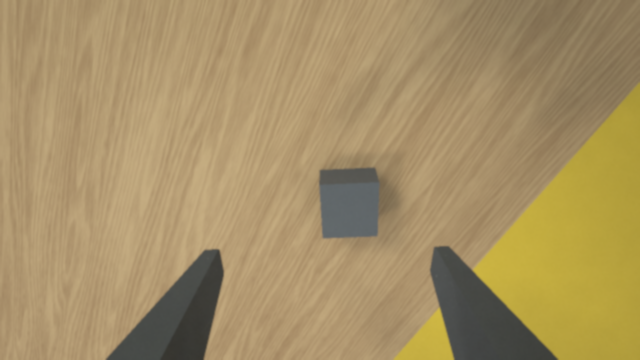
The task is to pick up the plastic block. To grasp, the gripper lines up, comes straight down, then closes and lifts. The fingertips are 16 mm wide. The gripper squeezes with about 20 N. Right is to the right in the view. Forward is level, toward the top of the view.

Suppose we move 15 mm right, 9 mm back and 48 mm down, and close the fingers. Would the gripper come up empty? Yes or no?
Yes

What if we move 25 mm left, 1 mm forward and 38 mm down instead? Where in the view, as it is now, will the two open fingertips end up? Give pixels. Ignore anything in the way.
(193, 212) and (369, 209)

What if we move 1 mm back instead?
(222, 262) and (431, 259)

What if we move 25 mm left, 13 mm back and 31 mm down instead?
(194, 240) and (368, 237)

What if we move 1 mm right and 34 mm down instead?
(239, 217) and (417, 215)

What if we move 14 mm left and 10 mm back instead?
(195, 277) and (399, 274)

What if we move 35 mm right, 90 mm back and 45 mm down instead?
(304, 314) and (445, 312)
